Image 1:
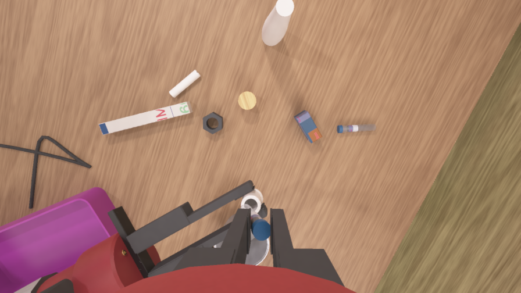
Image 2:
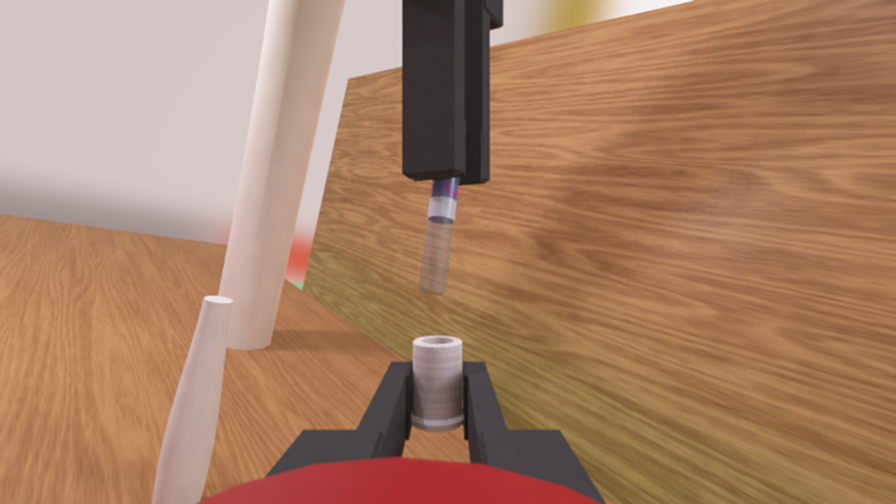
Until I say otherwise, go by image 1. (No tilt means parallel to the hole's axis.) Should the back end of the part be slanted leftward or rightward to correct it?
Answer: It should be slanted leftward.
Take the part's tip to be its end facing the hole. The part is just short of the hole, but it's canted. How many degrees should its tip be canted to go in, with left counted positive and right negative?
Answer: -15°
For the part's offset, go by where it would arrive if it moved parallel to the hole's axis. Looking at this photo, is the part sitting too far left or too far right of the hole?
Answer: It's sitting too far left.
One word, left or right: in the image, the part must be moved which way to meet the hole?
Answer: right
